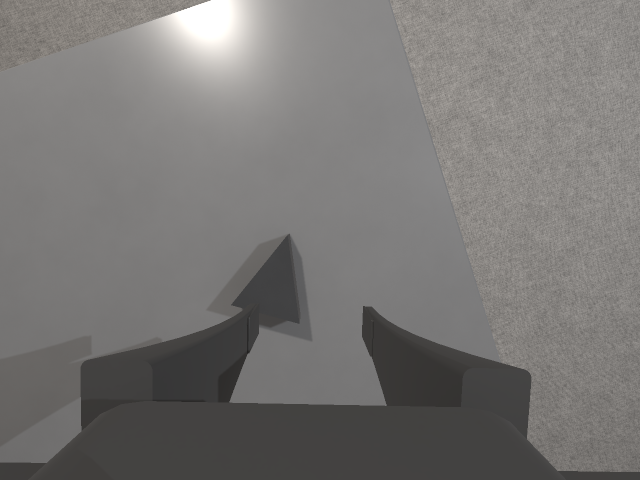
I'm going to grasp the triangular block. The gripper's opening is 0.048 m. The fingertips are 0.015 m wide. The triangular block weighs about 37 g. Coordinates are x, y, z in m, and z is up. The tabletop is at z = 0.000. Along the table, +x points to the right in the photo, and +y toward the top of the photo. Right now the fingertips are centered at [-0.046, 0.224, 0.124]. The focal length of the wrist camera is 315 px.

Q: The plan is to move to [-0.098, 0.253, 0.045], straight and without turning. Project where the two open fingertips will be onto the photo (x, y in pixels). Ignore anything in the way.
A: [203, 243] and [271, 245]

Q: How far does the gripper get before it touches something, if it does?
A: All the way

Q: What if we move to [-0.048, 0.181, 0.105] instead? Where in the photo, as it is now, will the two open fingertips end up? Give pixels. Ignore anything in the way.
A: [262, 388] and [352, 389]

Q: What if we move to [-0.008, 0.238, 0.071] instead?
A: [333, 270] and [409, 273]
